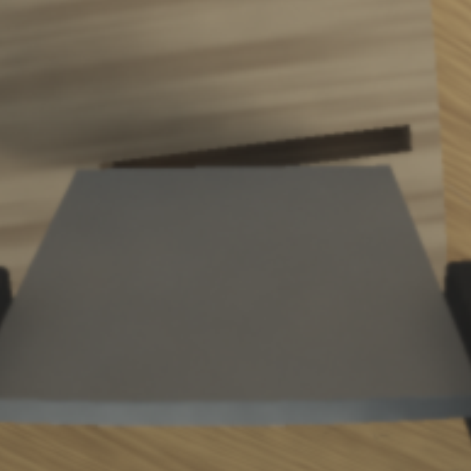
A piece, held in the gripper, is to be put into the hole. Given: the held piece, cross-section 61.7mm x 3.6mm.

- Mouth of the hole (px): (255, 157)
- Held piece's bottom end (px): (233, 175)
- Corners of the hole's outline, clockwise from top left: (98, 163), (410, 124), (412, 151), (103, 189)
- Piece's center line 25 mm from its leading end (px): (230, 229)
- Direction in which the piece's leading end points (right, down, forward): [-0.01, -0.36, 0.93]
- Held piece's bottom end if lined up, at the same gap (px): (255, 168)
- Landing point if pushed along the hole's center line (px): (233, 164)
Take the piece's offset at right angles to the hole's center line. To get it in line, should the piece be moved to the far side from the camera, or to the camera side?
To the camera side, 2 mm.
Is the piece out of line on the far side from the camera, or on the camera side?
On the far side from the camera, 2 mm.
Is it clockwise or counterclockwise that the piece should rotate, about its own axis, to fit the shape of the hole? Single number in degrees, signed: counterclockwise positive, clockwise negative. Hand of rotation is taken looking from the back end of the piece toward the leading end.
7
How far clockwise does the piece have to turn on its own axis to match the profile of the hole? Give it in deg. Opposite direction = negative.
-7
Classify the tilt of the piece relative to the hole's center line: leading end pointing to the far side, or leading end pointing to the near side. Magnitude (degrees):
1° to the near side
